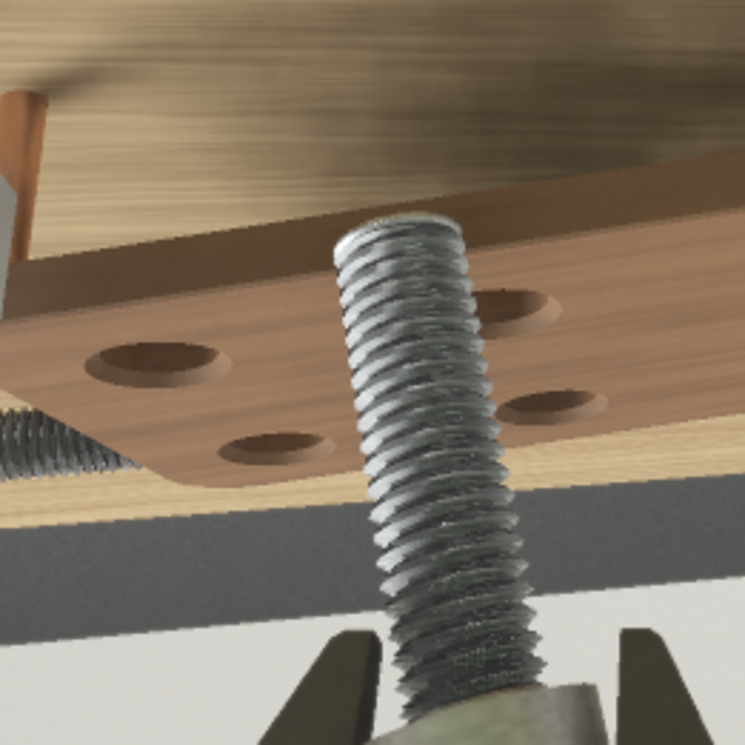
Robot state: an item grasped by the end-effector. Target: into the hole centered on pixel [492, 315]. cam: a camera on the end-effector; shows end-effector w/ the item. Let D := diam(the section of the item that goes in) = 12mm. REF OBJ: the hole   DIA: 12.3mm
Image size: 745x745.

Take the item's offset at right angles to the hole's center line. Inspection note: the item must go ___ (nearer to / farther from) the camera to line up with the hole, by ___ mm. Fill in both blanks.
Farther from, 23.5 mm
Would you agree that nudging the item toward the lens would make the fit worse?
Yes
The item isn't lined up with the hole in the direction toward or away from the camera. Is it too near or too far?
Too near
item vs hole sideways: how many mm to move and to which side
8.9 mm, right
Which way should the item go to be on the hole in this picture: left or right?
right
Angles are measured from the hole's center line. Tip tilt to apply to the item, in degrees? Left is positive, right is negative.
-8°
